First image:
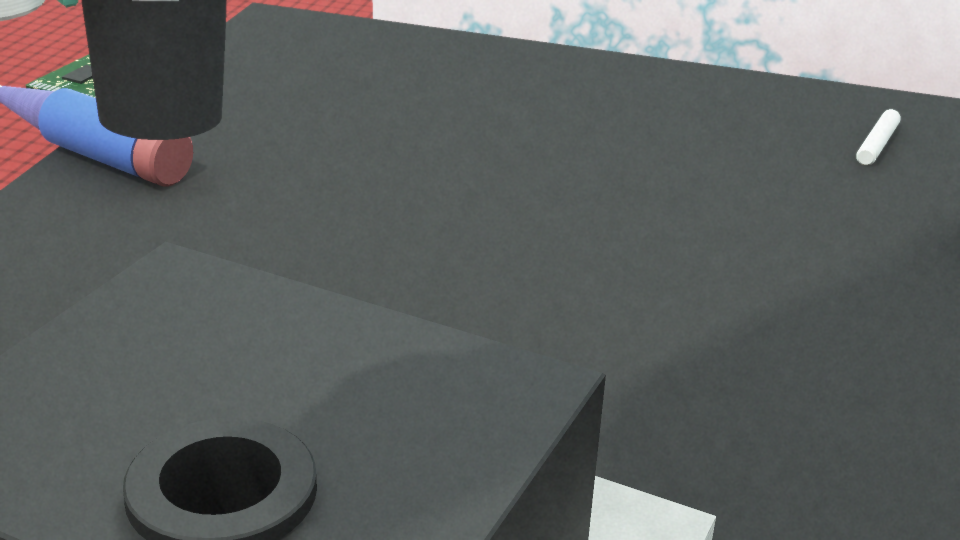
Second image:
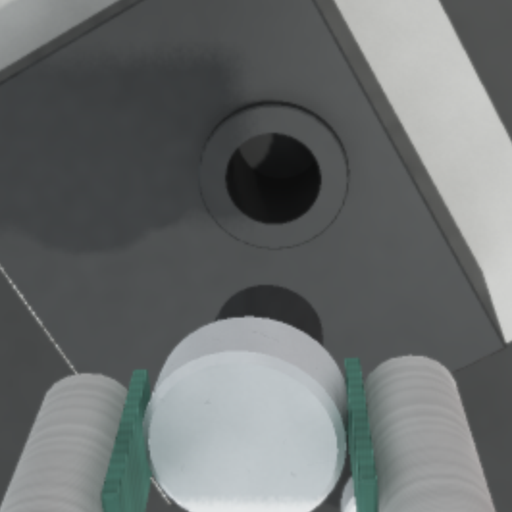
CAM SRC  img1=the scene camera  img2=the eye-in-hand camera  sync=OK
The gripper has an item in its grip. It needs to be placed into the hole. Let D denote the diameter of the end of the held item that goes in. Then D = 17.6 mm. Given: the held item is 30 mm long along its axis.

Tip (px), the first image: [160, 116]
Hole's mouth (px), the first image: [220, 474]
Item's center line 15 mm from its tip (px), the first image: [155, 4]
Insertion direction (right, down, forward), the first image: [-0.04, 0.86, 0.51]
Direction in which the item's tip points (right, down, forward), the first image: [-0.07, 0.87, 0.48]
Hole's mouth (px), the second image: [273, 179]
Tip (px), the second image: [268, 334]
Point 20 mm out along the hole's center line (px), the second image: [267, 214]
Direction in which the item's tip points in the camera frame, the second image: [0.07, -0.38, 0.92]
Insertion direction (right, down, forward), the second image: [0.02, -0.38, 0.93]
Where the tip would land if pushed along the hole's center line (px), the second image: [284, 202]
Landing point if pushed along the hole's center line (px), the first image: [195, 462]

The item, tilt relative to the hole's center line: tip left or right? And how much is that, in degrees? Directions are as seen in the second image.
Right, 3 degrees

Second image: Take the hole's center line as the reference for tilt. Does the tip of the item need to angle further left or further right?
Further left

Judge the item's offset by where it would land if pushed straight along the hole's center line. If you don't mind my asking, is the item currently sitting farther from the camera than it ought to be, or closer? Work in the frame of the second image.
farther

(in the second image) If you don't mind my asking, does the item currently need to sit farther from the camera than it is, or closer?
closer

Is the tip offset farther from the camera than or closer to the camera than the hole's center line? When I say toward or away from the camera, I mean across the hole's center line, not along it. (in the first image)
Farther

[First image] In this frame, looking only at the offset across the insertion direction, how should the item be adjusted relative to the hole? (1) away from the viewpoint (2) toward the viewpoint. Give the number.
2
